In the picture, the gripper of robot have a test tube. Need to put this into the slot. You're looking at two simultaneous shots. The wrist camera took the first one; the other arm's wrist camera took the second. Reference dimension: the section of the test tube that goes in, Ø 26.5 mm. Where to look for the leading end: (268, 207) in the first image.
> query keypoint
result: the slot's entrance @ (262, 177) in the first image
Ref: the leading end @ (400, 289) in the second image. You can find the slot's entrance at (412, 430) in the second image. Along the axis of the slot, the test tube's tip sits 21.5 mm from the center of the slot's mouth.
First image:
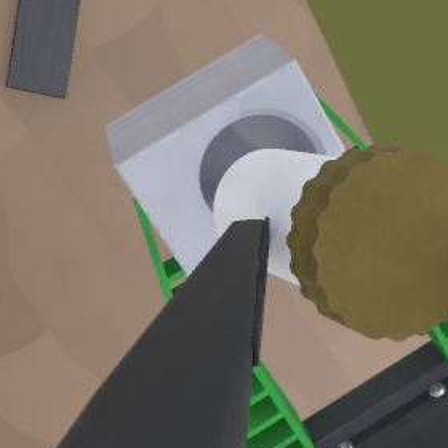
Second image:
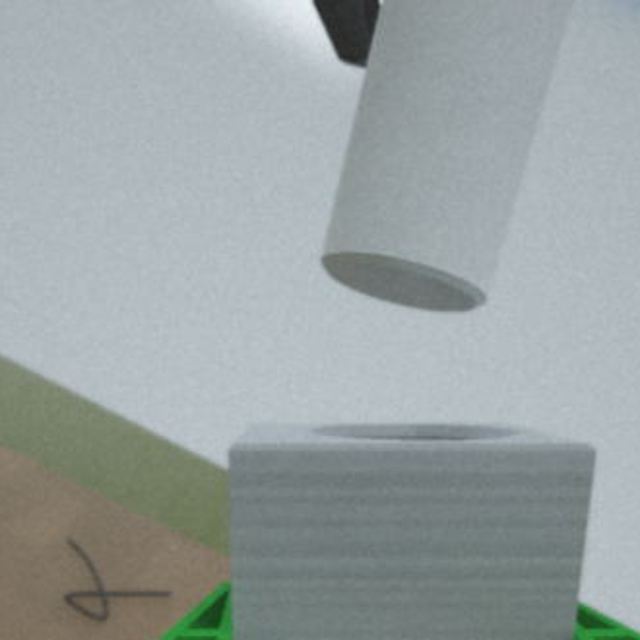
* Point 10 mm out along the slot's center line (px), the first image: (270, 188)
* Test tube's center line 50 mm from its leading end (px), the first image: (369, 236)
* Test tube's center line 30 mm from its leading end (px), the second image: (456, 77)
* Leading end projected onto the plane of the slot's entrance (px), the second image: (395, 430)
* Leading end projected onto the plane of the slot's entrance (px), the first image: (251, 180)
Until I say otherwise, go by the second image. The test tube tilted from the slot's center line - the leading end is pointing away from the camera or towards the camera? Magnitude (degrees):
Towards, 7°
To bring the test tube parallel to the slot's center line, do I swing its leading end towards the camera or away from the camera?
Away
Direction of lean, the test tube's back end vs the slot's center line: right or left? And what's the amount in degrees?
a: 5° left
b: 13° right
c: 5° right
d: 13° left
b
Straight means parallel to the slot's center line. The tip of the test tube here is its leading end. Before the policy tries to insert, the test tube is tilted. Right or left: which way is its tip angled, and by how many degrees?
Left, 13 degrees
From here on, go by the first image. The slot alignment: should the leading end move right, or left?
Right
